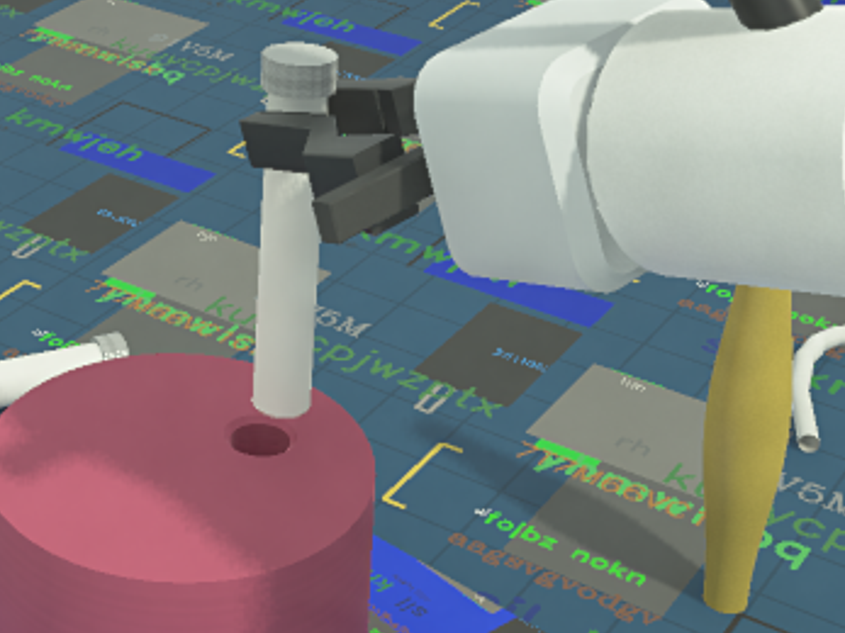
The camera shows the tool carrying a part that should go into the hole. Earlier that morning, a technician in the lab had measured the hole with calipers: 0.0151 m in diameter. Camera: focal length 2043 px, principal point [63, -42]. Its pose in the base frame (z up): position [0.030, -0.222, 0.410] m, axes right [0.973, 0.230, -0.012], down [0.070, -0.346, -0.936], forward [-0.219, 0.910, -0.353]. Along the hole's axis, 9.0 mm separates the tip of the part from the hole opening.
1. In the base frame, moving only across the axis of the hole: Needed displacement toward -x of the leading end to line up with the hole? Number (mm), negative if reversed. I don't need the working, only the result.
+5

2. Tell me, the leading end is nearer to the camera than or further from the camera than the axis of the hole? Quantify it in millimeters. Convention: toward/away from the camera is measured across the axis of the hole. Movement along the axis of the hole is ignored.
nearer, 1 mm

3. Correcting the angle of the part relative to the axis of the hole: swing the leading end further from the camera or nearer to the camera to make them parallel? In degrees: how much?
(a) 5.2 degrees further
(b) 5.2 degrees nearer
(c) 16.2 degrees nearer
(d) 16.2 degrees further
a

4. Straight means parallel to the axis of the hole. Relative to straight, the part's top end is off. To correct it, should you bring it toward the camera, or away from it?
toward
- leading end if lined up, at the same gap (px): [261, 404]
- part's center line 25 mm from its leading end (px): [286, 314]
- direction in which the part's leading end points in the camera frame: [-0.02, 0.96, 0.27]

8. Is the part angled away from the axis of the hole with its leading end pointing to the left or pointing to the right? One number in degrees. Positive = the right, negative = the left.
-1.3

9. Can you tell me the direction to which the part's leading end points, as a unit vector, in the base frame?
[-0.01, -0.09, -1.00]

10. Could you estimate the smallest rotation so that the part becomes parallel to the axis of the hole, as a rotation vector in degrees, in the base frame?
[5, -1, 0]
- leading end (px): [281, 406]
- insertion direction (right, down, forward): [0.01, 0.94, 0.35]
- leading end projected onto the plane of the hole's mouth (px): [280, 437]

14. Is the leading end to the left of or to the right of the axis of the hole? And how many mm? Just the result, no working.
right, 5 mm

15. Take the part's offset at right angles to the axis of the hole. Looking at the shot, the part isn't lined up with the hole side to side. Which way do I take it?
Left
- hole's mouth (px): [260, 435]
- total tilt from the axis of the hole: 5.3 degrees
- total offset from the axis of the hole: 5 mm
